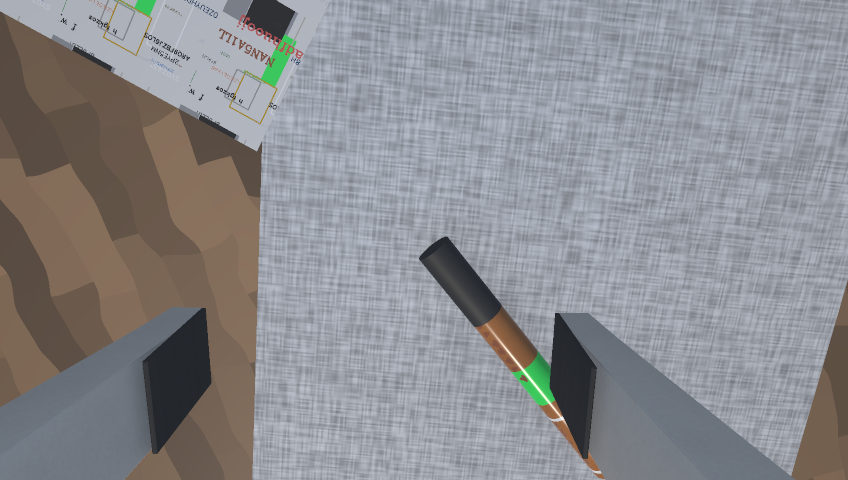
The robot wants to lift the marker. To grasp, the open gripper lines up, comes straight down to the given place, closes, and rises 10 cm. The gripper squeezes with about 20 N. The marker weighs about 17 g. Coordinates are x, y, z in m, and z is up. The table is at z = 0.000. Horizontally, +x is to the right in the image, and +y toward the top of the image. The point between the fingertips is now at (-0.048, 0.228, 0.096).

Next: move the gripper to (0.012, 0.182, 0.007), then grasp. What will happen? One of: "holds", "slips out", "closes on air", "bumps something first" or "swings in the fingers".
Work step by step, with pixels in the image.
Open fingertips: (419, 357) and (629, 359)
Their height above the table: 0.007 m
Way in: clear.
The fingers overlap it by 0.009 m from their tips.
Width at the pads: 0.037 m
Once gripped, the pads press on it head-on.
Weight: about 17 g
Center of mass: (524, 361), 0.002 m horizontally from the middle of where it's gripped
The pads can hold that.
Answer: holds

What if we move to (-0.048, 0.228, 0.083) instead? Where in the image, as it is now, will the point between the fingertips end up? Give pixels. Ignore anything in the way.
(384, 330)

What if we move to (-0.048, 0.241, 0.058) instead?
(388, 267)

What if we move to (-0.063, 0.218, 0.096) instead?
(331, 382)

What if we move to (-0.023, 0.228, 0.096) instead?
(468, 348)
